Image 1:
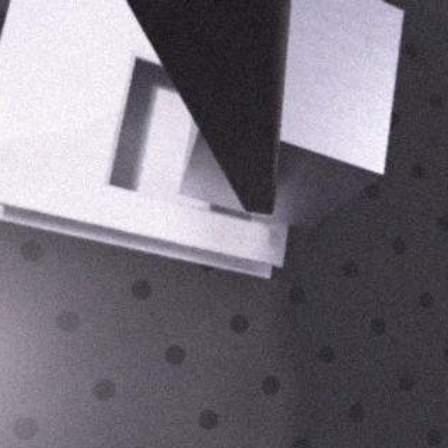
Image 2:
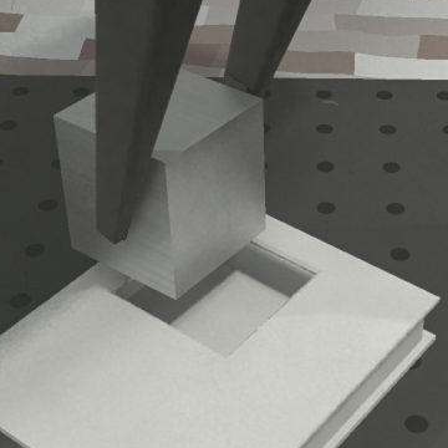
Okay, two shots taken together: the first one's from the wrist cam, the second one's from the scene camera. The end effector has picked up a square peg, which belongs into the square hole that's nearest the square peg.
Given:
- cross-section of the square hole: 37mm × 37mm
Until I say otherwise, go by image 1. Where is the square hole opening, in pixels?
x=194, y=138

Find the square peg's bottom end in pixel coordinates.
x=256, y=149

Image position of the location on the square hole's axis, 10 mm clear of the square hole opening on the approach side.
x=198, y=117

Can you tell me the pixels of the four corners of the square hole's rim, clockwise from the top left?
x=135, y=53, x=270, y=98, x=251, y=219, x=108, y=183

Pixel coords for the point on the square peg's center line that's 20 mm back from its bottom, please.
x=280, y=110

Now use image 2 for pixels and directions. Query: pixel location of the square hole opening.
x=215, y=280

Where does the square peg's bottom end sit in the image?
x=169, y=238

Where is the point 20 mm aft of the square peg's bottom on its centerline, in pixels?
x=164, y=173

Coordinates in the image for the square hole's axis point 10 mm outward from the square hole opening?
x=214, y=250

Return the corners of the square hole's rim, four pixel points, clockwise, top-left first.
x=111, y=290, x=206, y=216, x=316, y=271, x=225, y=354

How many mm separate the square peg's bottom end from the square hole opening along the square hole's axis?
5.2 mm

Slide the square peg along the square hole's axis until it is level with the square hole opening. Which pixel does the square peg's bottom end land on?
x=170, y=253

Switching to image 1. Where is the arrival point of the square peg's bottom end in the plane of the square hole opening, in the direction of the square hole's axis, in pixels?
x=252, y=158

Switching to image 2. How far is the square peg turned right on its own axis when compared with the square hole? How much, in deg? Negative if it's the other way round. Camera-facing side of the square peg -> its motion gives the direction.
0.2

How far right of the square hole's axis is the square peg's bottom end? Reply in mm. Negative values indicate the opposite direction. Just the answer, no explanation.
-11.0

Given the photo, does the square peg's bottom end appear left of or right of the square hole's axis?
left

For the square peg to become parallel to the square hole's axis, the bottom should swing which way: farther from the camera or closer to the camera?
farther

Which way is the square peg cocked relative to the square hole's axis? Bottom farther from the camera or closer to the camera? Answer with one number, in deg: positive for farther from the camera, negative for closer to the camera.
-3.5

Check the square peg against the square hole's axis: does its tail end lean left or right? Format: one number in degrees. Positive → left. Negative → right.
0.3

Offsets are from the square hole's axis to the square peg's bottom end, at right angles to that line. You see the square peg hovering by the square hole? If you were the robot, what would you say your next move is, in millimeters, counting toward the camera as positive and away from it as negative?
+11.8 mm
